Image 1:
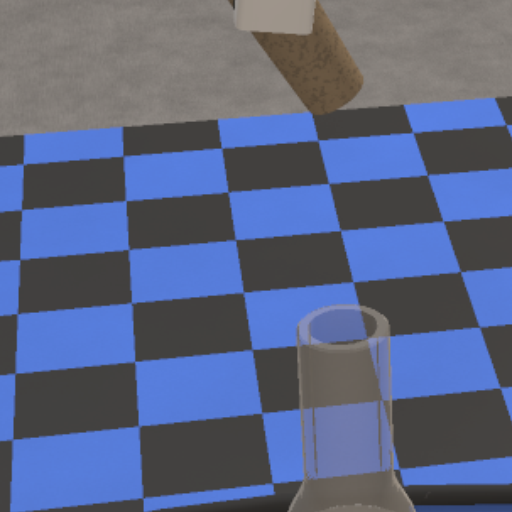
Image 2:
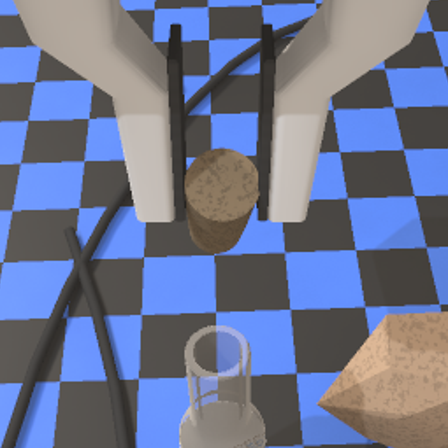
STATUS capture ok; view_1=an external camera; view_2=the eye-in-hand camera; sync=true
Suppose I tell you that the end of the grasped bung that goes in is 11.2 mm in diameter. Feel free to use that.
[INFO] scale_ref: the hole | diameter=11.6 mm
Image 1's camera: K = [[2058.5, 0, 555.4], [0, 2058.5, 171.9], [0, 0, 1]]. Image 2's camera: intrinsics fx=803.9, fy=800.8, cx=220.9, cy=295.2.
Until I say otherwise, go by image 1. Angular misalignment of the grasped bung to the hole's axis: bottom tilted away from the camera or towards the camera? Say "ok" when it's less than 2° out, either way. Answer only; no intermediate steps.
Away
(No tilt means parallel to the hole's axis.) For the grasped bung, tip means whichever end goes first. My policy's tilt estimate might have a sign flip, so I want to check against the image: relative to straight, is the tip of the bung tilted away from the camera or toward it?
The tip is tilted away from the camera.
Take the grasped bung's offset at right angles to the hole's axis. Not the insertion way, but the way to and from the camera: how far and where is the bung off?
1 mm too close to the camera
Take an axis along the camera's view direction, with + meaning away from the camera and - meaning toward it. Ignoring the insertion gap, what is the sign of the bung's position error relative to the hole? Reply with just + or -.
-
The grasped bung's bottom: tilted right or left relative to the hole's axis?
Right
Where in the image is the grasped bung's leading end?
(335, 93)
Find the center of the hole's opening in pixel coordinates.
(342, 326)
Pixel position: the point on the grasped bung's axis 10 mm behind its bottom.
(303, 45)
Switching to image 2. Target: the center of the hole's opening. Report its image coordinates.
(217, 351)
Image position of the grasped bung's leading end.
(215, 227)
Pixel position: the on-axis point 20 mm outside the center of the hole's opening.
(214, 301)
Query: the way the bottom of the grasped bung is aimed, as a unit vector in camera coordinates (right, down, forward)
[-0.04, 0.15, 0.99]
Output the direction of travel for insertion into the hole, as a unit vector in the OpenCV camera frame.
[0.03, 0.60, 0.80]
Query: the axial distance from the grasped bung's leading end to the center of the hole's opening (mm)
43 mm
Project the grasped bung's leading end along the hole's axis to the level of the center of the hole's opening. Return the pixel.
(221, 350)
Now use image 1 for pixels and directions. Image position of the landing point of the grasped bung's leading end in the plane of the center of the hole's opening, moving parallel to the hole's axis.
(345, 329)
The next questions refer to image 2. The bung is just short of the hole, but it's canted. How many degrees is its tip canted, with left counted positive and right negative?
+3°
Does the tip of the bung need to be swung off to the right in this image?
Yes.
